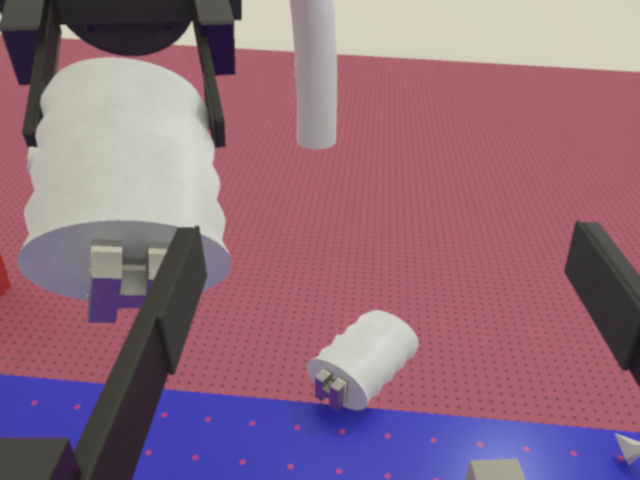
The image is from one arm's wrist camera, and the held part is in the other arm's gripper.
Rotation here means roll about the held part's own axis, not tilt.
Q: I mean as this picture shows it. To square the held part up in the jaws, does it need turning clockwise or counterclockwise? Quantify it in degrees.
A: counterclockwise, 14 degrees
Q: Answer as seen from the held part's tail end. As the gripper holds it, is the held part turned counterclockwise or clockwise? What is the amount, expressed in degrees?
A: counterclockwise, 14 degrees
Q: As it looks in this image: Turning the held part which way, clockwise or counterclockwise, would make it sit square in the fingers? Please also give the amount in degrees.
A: counterclockwise, 14 degrees
